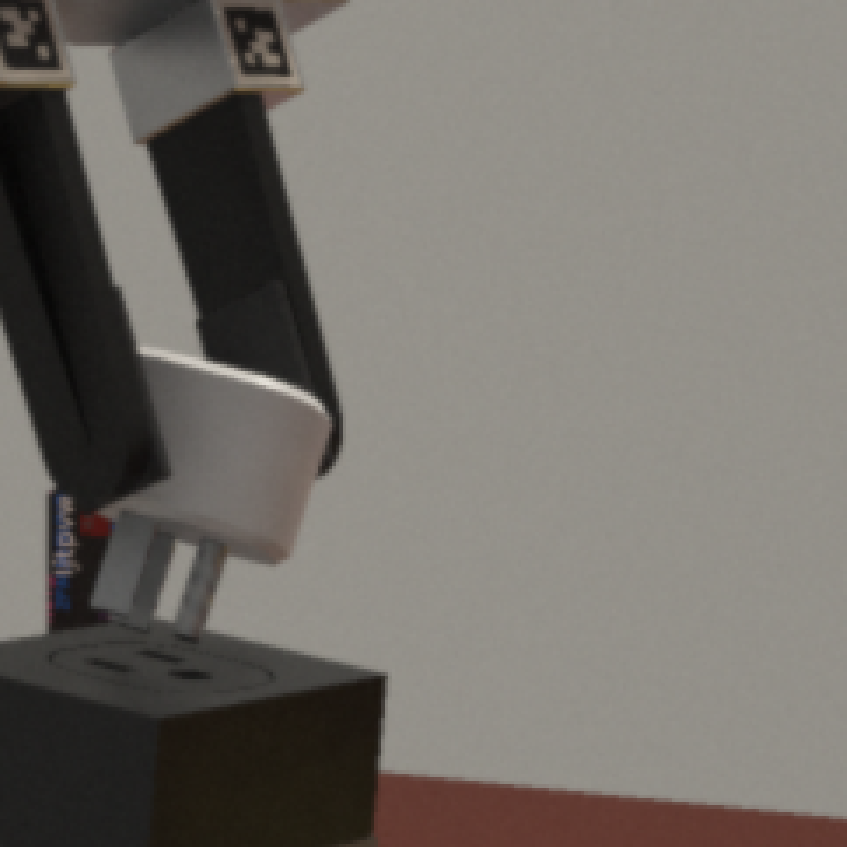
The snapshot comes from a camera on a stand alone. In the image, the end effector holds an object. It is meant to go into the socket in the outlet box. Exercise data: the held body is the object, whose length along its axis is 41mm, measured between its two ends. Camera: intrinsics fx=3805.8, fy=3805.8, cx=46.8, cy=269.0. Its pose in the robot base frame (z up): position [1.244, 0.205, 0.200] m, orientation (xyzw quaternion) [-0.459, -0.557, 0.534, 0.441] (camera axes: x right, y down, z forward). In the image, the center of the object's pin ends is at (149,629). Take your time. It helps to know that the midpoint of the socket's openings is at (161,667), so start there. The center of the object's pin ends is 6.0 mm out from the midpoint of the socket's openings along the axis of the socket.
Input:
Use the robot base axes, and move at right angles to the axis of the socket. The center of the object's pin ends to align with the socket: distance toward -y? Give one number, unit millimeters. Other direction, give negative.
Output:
-2
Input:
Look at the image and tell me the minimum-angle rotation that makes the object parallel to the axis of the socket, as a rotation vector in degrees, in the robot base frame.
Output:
[10, 19, -2]
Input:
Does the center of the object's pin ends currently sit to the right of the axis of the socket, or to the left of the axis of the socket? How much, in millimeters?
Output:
left, 2 mm
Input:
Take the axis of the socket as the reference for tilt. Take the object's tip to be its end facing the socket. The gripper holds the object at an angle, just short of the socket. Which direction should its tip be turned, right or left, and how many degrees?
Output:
Right, 13 degrees
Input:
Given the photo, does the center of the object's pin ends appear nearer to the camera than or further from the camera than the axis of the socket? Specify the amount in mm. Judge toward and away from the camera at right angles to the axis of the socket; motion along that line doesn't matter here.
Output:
Can't tell exactly from this view: somewhere between 10 mm nearer and 1 mm further. I'd look again from closer, or from another side.
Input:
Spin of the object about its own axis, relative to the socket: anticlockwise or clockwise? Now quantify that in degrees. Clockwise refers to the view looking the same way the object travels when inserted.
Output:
anticlockwise, 21 degrees
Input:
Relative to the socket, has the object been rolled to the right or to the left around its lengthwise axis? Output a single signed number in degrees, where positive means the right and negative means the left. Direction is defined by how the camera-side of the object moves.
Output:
+21
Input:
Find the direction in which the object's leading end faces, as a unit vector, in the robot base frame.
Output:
[0.27, -0.26, -0.93]
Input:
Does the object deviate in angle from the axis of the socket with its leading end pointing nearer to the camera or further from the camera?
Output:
nearer
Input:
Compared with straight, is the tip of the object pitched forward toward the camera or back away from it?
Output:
The tip is pitched forward toward the camera.
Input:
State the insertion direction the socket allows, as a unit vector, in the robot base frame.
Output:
[-0.05, -0.09, -0.99]
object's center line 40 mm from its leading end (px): (226,386)
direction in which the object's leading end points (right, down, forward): [-0.31, 0.93, -0.18]
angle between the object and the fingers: 33 degrees
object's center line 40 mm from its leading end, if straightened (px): (171,373)
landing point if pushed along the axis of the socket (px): (146,667)
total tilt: 21 degrees
